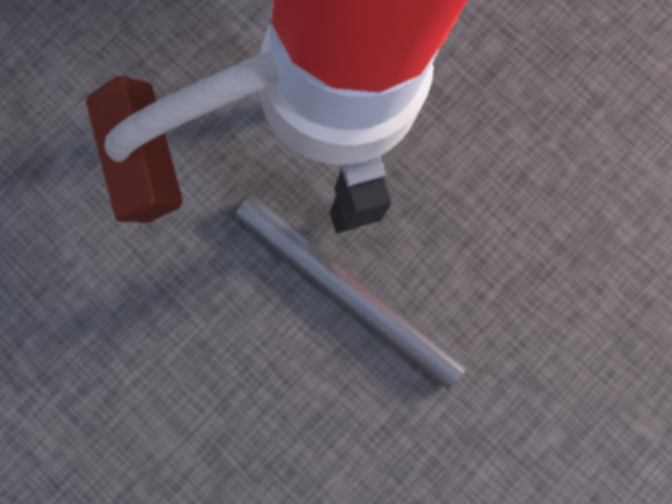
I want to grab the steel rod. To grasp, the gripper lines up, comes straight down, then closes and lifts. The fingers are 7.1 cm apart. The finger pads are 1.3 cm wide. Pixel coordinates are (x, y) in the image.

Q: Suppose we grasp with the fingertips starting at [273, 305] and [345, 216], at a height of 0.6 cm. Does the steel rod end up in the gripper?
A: Yes.
